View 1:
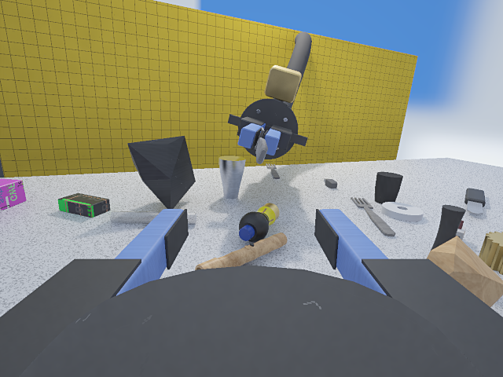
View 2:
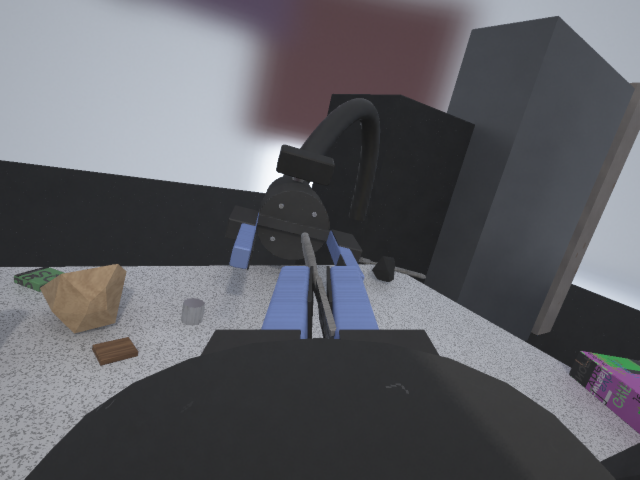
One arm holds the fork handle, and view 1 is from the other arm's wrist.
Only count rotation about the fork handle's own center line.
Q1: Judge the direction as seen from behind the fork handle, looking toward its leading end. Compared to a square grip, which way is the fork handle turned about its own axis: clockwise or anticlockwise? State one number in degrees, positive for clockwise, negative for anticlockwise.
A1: -4
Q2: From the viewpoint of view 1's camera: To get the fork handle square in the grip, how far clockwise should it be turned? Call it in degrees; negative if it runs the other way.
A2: -4
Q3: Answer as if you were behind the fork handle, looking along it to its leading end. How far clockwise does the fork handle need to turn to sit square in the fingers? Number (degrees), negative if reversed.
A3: 4
